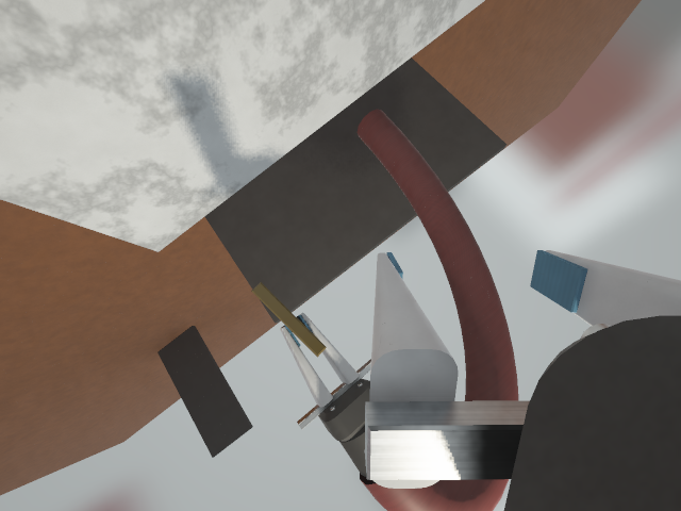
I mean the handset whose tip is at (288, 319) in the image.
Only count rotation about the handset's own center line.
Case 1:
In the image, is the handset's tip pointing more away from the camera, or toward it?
toward
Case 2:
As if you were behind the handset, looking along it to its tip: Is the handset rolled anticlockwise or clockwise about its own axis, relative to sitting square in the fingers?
clockwise
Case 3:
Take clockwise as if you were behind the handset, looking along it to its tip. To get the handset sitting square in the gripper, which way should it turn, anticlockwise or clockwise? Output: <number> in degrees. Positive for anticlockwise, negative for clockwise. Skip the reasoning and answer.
11
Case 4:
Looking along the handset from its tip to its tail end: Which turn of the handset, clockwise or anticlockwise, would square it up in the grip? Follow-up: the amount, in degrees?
clockwise, 11°
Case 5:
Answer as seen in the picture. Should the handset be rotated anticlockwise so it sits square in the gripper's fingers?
no
